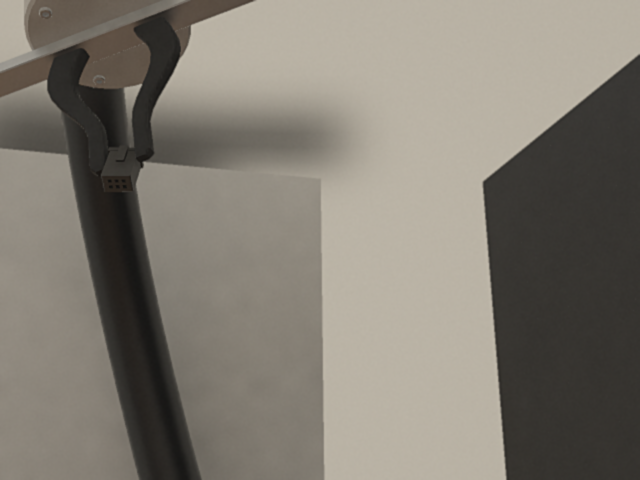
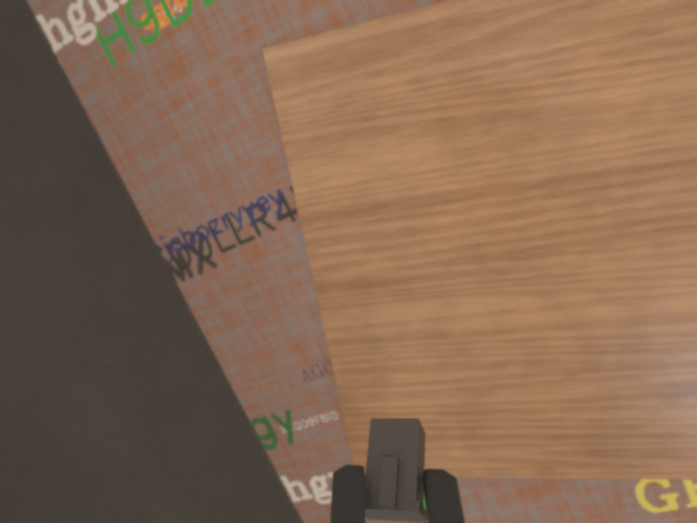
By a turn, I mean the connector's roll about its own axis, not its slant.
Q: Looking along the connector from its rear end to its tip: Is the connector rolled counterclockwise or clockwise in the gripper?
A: counterclockwise
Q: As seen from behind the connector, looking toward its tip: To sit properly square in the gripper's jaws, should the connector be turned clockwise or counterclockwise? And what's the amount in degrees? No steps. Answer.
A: clockwise, 19°
